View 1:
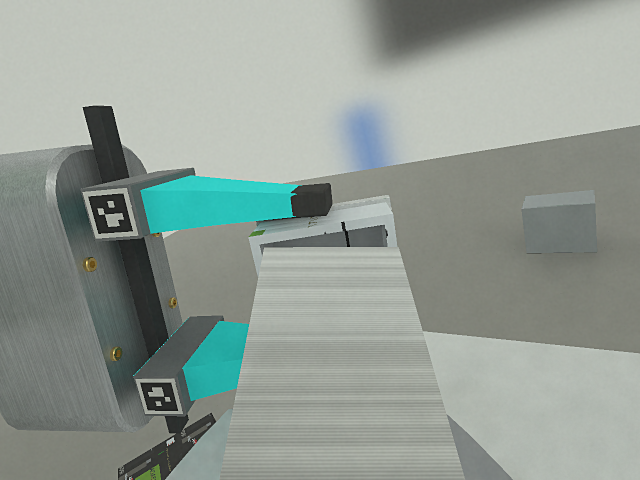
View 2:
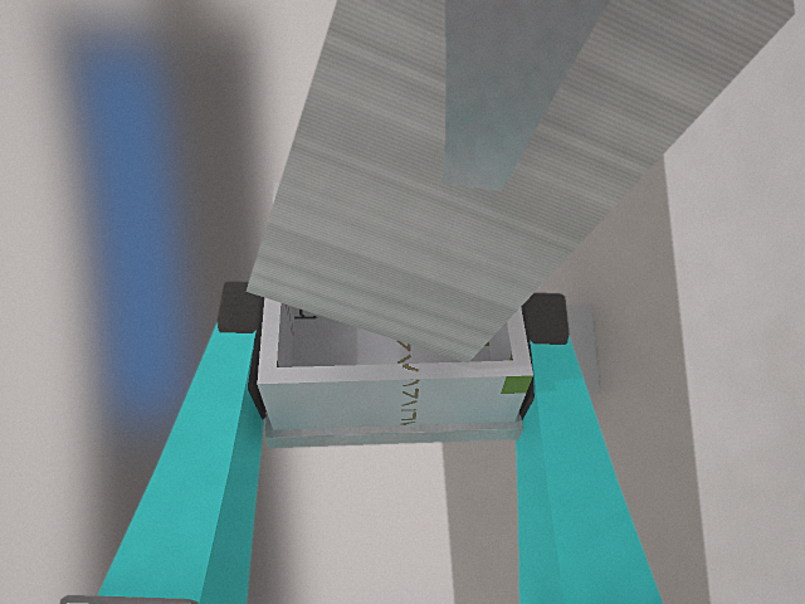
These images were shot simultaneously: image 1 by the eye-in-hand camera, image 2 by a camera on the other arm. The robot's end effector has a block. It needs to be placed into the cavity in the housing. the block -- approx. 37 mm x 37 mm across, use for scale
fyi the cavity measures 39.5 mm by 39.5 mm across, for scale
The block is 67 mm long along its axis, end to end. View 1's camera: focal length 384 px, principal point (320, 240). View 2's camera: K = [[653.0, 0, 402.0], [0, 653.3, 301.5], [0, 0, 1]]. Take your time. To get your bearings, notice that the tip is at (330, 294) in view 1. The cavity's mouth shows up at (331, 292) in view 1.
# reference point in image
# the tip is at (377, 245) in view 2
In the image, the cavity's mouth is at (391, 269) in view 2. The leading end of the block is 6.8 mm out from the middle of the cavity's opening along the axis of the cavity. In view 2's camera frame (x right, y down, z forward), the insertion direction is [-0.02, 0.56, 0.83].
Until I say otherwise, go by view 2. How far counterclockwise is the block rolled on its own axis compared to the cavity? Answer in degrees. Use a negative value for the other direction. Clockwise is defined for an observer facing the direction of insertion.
-11
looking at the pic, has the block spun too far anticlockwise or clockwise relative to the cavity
clockwise
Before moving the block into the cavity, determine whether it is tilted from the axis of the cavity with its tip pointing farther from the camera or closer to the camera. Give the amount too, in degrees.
0°
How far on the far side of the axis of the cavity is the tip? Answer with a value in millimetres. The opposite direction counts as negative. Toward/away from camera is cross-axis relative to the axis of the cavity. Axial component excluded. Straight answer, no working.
0
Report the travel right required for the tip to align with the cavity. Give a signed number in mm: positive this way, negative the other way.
3
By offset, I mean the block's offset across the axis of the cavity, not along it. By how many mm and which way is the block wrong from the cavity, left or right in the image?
3 mm left
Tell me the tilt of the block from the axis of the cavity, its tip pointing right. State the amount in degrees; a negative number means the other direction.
-19
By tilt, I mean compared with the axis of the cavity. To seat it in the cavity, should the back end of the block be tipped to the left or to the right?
left
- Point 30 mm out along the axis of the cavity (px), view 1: (328, 342)
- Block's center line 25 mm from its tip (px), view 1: (332, 363)
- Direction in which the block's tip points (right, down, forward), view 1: [0.00, -0.58, 0.82]
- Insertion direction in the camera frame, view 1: [0.05, -0.28, 0.96]
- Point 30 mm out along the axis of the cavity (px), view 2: (393, 145)
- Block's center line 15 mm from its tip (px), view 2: (408, 188)
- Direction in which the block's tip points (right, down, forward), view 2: [-0.35, 0.53, 0.77]
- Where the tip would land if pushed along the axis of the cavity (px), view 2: (377, 269)
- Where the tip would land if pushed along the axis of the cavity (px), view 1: (330, 285)
